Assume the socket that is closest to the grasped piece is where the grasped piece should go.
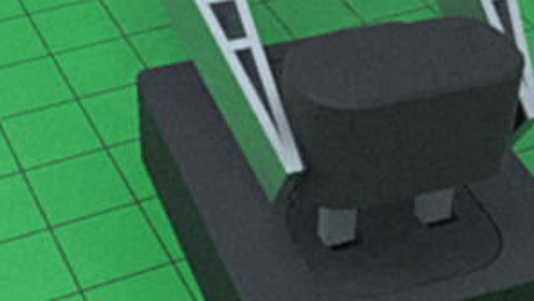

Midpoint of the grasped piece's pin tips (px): [384, 227]
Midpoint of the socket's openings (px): [393, 227]
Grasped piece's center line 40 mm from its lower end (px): [404, 60]
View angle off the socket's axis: 46 degrees
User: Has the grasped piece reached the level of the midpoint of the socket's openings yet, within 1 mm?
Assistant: Yes
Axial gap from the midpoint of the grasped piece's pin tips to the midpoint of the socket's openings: 0.5 mm
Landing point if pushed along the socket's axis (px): [383, 229]
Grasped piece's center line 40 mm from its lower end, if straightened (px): [409, 71]
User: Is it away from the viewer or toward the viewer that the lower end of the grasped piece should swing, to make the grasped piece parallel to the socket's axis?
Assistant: Away
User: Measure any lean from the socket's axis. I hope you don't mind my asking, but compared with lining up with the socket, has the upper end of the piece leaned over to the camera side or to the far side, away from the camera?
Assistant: Far side
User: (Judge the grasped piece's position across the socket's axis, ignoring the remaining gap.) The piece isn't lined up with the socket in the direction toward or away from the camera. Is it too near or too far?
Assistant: Too near
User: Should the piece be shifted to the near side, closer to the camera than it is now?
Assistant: No
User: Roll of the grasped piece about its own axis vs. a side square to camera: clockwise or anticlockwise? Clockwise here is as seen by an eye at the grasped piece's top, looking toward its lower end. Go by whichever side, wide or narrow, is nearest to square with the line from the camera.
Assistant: Anticlockwise
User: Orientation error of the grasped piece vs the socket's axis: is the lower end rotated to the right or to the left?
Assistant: Right
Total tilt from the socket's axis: 5 degrees
